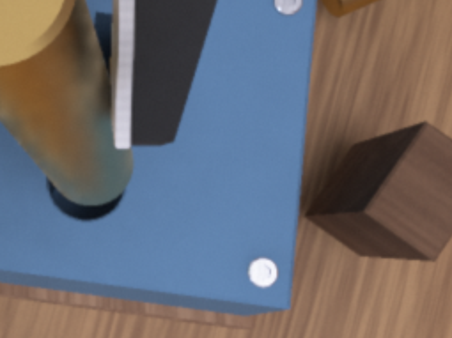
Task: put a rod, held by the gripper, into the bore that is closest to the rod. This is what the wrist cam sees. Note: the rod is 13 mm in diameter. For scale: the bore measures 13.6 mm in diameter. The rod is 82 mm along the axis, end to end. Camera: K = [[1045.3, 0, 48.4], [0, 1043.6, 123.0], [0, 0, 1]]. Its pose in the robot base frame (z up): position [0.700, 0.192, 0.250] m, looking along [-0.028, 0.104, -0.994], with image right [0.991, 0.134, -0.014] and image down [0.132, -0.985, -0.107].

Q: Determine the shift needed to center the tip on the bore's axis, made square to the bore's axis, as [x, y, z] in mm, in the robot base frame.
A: [-0.1, 0.9, -0.1]
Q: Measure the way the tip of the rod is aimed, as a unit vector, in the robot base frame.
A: [0.13, -0.09, -0.99]
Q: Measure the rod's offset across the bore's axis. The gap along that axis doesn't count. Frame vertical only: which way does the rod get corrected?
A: Toward the top
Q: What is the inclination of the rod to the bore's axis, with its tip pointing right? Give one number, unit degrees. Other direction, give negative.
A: 8
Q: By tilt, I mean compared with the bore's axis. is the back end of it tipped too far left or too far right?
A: left
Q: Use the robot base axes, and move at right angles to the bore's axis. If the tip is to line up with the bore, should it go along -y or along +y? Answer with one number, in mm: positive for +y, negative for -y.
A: 0.9
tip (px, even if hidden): (91, 164)
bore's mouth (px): (86, 181)
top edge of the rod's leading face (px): (91, 127)
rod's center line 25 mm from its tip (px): (73, 131)
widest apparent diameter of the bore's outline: 77 px
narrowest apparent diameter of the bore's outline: 76 px
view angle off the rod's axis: 11°
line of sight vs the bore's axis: 9°
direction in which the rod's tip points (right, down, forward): [0.13, 0.21, 0.97]
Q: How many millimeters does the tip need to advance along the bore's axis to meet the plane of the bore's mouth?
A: Hard to tell from nearly end-on: about 8 to 27 mm. A look from the side would settle it.
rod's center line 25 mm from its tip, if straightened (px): (99, 131)
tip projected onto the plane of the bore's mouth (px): (86, 186)
